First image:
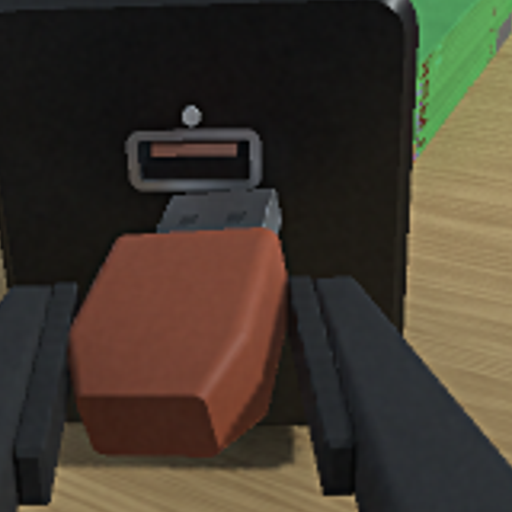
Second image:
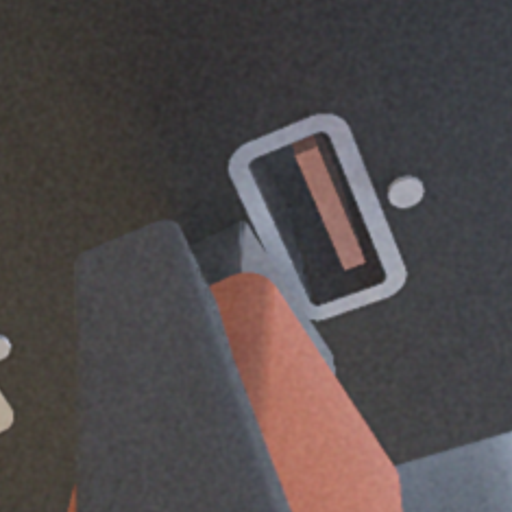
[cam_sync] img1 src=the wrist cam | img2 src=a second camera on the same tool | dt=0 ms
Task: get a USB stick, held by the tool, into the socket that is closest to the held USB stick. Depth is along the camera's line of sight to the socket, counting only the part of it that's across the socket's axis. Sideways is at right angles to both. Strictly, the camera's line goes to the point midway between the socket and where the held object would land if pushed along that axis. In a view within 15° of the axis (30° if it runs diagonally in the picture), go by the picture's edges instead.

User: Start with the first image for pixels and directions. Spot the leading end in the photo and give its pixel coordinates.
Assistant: (226, 207)
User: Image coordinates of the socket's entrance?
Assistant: (194, 160)
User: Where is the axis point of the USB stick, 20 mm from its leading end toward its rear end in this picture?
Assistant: (185, 320)
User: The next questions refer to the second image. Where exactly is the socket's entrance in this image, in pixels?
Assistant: (319, 222)
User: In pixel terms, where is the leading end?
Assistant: (259, 303)
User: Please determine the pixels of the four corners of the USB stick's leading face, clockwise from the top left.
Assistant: (181, 248), (244, 217), (335, 357), (273, 383)
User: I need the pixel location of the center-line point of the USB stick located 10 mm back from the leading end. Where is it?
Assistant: (253, 389)
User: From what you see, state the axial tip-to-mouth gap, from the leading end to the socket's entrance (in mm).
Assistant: 1.2
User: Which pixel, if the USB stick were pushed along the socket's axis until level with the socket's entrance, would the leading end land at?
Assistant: (257, 292)
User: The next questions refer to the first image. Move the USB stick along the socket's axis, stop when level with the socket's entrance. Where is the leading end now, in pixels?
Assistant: (227, 202)
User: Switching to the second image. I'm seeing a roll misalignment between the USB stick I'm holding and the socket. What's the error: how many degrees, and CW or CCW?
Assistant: 9° CCW
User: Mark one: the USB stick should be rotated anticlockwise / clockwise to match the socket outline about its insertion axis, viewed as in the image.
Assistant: clockwise
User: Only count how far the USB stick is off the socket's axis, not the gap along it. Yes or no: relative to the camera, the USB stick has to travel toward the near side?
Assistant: Yes
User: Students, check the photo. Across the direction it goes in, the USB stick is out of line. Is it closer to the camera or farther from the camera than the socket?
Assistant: Farther
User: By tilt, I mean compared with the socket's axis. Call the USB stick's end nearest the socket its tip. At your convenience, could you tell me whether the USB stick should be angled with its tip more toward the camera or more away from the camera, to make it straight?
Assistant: Toward
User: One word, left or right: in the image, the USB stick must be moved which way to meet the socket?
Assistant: right
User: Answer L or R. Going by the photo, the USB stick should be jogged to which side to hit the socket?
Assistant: R
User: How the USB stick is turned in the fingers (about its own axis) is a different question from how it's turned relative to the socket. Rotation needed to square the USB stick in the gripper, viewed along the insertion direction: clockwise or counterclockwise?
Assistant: Clockwise
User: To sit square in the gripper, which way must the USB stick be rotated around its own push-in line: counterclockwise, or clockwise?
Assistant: It must be rotated clockwise, by 12 degrees.
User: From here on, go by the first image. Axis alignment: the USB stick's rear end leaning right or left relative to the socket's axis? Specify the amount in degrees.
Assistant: 7° left
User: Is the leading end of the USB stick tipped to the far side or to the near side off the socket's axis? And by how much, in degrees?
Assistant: 7° to the near side
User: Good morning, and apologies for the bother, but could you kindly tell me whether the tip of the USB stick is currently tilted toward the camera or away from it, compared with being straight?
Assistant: Toward
